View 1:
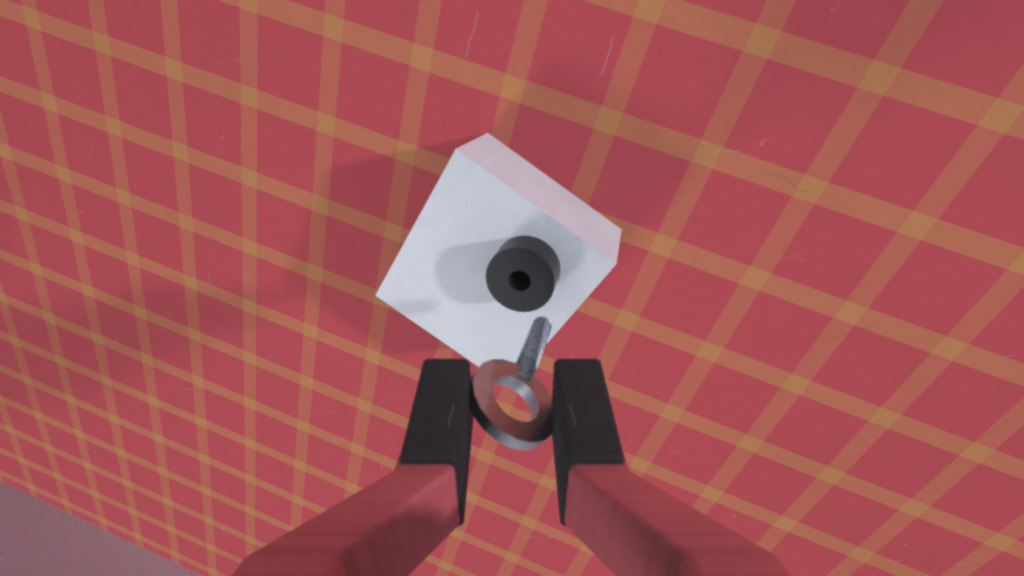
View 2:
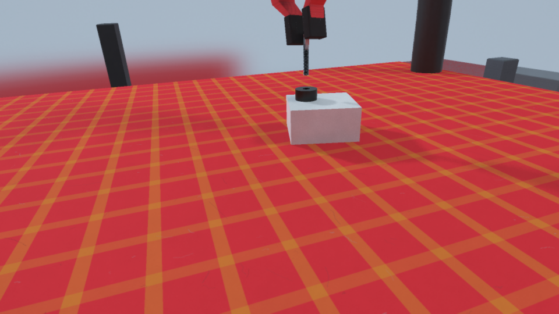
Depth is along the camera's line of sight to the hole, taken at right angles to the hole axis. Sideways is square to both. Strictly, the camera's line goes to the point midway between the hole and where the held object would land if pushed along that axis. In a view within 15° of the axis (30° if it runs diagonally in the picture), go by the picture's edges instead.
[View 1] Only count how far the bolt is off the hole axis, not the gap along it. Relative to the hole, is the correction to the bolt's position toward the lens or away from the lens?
Toward the lens
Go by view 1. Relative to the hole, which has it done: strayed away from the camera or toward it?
away
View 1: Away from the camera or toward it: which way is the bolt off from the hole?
away
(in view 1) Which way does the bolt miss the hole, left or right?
right
